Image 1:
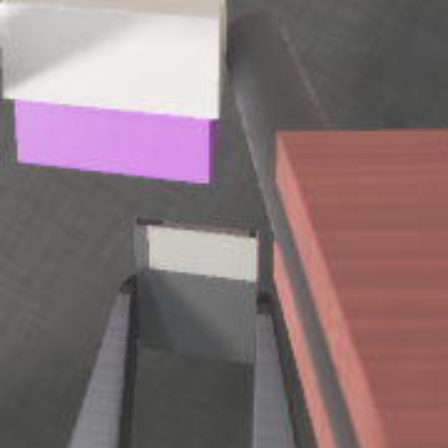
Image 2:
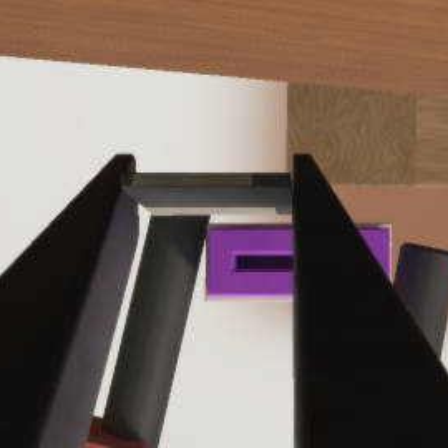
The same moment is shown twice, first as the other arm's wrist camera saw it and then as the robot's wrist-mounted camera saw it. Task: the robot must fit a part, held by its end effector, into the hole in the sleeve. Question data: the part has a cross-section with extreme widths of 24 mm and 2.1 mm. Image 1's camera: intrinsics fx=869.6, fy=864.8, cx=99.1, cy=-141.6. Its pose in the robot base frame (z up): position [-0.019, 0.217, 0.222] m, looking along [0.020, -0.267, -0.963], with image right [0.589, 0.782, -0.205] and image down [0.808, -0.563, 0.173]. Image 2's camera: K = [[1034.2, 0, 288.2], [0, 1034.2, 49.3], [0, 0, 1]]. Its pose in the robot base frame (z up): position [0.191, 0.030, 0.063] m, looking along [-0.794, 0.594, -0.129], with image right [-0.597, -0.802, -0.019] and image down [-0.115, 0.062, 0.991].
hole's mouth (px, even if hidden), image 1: (118,153)
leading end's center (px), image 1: (195,227)
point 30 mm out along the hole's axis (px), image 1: (121,290)
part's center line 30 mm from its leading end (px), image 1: (197,345)
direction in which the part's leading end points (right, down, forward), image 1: [-0.05, -0.95, -0.32]
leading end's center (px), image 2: (223,209)
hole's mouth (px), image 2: (299,261)
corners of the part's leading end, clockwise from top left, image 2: (153,203), (293,202), (293,215), (152,215)
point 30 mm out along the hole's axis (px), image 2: (301,259)
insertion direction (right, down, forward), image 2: [0.00, 0.21, 0.98]
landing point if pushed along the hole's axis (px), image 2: (229,215)
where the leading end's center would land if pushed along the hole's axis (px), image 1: (195,135)

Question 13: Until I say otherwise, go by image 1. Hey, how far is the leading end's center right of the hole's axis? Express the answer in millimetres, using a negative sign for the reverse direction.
14

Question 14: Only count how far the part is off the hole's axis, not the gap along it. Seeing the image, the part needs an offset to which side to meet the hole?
The left

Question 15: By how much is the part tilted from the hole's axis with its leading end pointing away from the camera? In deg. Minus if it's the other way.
-3.8

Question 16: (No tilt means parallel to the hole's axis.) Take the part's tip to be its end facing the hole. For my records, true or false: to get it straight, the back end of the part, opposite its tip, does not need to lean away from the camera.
True

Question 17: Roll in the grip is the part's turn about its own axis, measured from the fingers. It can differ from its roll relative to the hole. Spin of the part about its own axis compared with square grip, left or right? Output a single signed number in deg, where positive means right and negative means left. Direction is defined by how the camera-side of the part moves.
0.0

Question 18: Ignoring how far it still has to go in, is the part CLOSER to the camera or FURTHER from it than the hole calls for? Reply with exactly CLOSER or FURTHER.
FURTHER

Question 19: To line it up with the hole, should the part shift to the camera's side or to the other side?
the camera's side

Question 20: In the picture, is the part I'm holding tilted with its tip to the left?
Yes

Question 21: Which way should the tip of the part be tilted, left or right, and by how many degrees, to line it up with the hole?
Right, 1.5 degrees

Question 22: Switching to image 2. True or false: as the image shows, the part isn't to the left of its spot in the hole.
False

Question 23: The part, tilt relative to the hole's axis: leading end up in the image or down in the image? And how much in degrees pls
down, 4.0°

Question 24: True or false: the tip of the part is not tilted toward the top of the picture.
True
